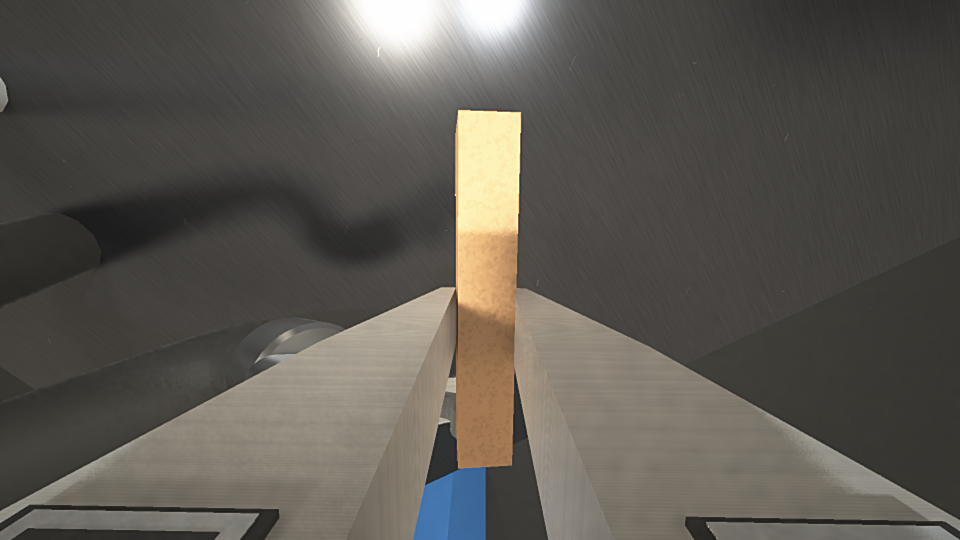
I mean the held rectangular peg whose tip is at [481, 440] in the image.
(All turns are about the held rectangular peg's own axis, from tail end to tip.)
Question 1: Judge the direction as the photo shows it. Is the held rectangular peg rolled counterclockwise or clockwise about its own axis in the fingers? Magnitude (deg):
6° counterclockwise
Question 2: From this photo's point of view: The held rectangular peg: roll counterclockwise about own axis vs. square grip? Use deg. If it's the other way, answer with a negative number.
6
